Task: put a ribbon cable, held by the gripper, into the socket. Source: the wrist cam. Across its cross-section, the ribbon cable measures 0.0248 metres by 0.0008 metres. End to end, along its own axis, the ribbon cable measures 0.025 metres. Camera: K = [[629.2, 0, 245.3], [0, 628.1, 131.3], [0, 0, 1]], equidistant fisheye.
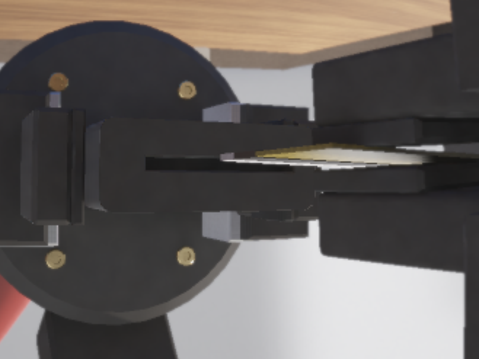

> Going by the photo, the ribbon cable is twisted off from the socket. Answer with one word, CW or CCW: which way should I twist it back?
CCW

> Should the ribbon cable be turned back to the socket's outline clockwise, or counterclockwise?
counterclockwise

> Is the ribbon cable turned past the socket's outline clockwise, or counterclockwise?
clockwise

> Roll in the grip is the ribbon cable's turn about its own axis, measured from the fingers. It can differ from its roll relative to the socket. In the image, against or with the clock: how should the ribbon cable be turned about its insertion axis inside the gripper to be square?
against the clock

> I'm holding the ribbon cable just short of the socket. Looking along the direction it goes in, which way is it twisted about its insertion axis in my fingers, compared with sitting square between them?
Clockwise

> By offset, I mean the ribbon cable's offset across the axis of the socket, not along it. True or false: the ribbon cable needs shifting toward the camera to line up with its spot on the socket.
True

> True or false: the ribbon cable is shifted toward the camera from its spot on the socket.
False
